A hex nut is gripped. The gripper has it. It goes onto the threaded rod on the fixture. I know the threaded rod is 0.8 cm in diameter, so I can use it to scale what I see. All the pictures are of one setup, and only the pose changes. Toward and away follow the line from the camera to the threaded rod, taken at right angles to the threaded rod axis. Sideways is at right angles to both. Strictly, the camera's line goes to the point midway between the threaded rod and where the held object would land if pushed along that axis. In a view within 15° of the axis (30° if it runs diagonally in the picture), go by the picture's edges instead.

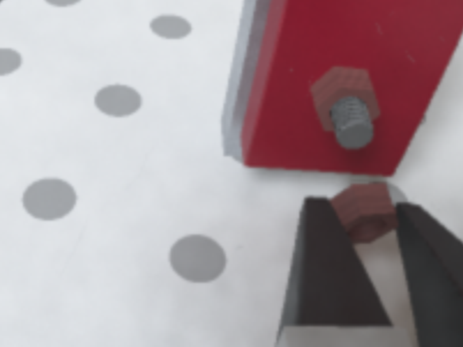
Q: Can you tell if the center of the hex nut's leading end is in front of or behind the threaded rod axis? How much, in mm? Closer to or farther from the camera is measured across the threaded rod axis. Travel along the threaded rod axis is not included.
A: 5.3 mm behind

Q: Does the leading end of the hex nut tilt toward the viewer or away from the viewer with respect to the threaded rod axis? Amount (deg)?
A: 11° toward

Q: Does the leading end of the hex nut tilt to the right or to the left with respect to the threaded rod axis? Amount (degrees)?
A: 4° left

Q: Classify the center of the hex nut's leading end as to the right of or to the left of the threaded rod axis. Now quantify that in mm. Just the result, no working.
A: 2.7 mm left

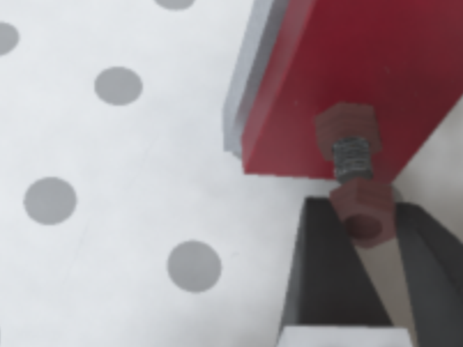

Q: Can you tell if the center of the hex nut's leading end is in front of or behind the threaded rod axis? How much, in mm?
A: 0.0 mm

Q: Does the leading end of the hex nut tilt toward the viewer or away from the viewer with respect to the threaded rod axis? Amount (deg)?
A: 15° away

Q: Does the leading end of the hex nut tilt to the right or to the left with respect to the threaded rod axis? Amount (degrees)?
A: 9° right

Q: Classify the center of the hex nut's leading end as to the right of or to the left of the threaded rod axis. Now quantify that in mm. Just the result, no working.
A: 1.3 mm right

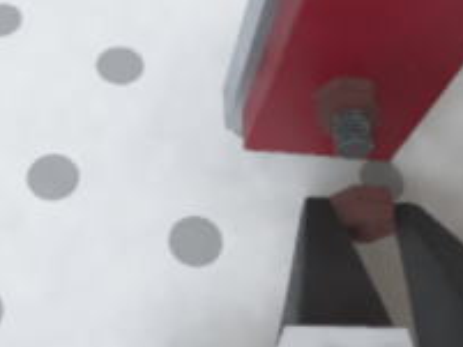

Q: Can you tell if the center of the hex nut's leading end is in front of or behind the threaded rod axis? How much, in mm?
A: 0.0 mm

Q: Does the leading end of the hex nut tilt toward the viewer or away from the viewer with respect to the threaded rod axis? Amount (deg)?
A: 0°

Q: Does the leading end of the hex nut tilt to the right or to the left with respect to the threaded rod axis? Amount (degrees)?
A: 0°

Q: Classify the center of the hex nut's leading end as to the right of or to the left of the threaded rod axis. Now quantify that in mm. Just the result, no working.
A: 0.0 mm

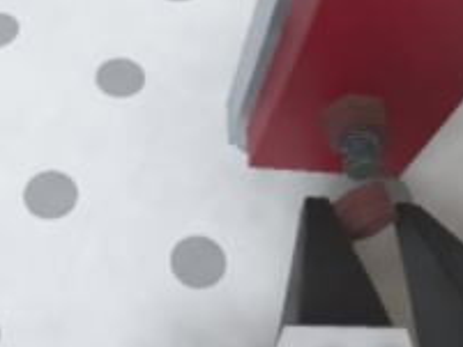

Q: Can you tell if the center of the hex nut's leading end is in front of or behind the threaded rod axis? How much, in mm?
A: 2.2 mm behind

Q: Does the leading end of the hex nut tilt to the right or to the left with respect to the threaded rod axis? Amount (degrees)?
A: 18° left

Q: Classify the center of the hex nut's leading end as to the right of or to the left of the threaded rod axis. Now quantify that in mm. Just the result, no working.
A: 2.5 mm left

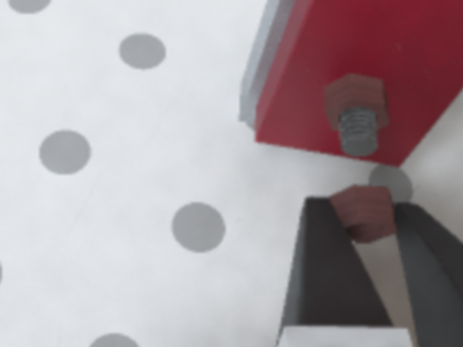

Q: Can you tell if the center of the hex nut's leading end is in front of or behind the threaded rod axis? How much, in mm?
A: 0.0 mm

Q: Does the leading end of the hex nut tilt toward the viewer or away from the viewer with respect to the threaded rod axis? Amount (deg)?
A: 2° toward

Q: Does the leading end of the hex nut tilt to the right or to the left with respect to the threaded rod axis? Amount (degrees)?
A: 5° left

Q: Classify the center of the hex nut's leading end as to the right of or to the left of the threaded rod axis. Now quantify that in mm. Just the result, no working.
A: 0.1 mm left

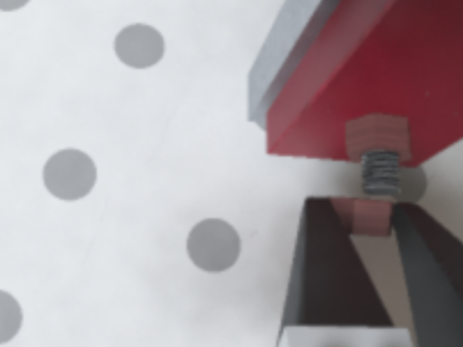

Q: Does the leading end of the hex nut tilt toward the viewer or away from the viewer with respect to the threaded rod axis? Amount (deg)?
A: 14° toward

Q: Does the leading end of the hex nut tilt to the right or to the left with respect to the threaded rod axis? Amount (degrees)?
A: 6° right

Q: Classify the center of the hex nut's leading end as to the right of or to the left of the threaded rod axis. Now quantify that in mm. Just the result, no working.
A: 4.1 mm left

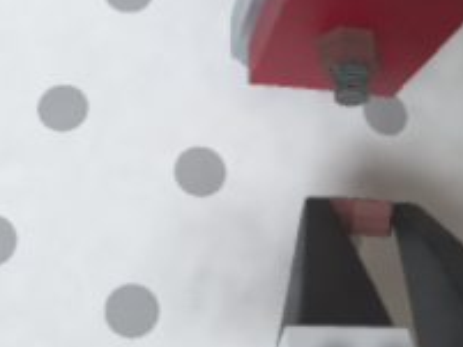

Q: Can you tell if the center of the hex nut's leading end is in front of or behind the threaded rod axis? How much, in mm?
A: 2.4 mm in front

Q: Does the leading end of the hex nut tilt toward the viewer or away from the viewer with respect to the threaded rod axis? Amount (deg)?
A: 15° toward

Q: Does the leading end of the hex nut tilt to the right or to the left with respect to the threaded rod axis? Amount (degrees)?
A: 7° right

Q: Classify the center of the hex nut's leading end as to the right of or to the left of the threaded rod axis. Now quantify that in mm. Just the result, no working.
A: 0.9 mm right

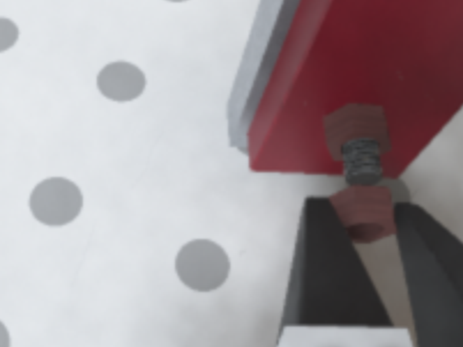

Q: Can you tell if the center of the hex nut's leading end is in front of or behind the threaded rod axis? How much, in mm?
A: 0.9 mm in front

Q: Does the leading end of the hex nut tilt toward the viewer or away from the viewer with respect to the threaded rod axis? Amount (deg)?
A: 2° away

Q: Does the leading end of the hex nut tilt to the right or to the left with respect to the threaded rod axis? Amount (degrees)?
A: 0°

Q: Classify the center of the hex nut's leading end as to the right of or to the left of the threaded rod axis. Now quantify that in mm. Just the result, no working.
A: 1.5 mm left
